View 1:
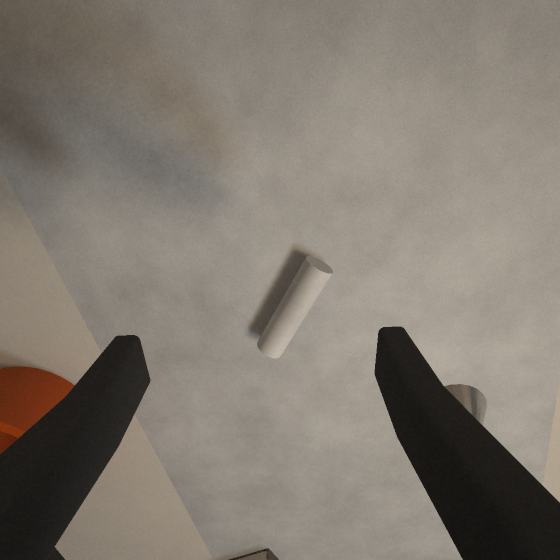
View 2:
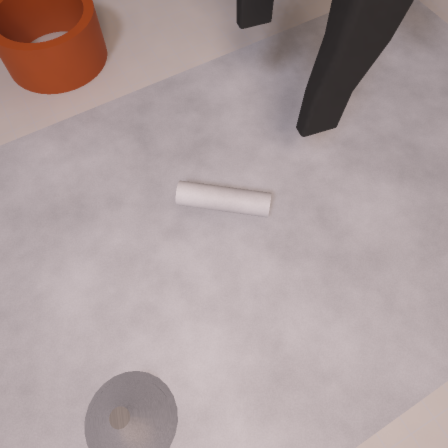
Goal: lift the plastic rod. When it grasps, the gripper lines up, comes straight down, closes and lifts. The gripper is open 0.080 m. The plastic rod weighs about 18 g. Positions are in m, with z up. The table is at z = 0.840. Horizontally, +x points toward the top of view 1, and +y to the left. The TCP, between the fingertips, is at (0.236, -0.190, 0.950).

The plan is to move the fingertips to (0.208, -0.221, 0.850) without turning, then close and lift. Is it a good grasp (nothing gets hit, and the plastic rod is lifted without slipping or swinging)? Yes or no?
Yes

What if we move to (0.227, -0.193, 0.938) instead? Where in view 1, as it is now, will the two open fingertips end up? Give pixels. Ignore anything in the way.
(166, 357) and (372, 351)

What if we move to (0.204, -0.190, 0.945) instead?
(162, 415) and (363, 409)
